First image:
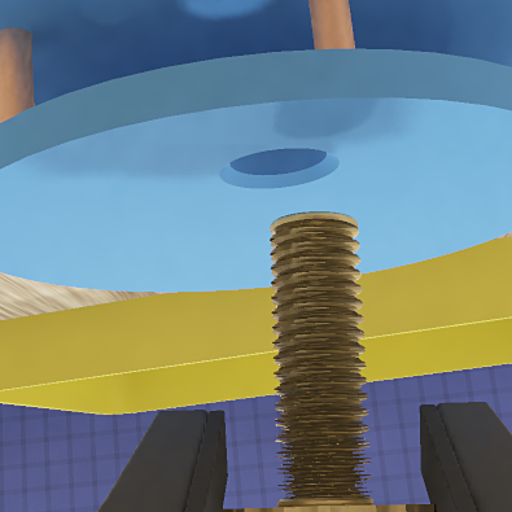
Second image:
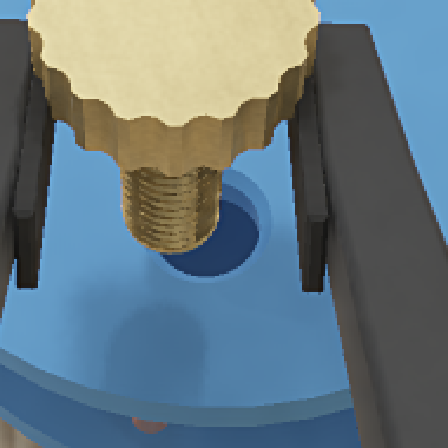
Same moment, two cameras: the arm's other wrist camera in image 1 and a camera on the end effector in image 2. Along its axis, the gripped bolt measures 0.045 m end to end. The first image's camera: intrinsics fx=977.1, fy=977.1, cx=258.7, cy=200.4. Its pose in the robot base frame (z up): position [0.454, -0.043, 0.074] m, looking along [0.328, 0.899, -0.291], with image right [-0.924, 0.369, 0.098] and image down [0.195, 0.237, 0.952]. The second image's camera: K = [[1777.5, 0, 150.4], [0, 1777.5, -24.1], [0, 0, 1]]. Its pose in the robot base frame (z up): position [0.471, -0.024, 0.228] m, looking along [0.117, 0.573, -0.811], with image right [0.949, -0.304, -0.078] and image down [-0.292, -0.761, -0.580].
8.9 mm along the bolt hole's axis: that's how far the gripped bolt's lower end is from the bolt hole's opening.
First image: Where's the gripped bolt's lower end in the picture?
[313, 223]
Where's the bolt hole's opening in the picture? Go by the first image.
[279, 169]
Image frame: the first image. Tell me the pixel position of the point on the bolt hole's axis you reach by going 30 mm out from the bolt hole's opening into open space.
[303, 391]
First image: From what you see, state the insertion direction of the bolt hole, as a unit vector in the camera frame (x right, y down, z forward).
[-0.10, -0.95, 0.29]
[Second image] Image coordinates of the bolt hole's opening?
[205, 222]
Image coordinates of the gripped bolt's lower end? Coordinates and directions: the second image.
[170, 211]
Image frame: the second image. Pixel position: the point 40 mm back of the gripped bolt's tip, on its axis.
[173, 28]
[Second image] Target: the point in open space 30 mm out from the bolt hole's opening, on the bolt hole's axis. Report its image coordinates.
[191, 95]
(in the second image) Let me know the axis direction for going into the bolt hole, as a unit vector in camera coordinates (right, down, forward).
[0.08, 0.58, 0.81]
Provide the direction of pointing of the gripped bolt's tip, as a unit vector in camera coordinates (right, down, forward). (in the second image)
[0.00, 0.57, 0.82]
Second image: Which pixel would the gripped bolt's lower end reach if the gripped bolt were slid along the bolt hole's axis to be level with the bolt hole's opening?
[175, 245]
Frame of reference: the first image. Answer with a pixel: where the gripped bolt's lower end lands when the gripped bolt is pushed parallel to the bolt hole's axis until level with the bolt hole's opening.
[306, 159]
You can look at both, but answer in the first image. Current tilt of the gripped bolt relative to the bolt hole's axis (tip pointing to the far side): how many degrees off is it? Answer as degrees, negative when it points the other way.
0.9
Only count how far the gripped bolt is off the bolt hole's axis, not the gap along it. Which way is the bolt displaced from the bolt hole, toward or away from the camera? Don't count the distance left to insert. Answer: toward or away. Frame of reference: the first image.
toward
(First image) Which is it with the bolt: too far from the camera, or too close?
Too close to the camera, 3 mm.
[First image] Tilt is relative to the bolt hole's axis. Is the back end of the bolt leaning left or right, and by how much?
Left, 4.3°
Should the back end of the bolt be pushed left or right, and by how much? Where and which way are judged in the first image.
Right, 4.3°
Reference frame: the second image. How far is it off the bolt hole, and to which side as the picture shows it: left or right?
4 mm to the left
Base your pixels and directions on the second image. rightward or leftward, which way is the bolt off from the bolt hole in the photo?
leftward
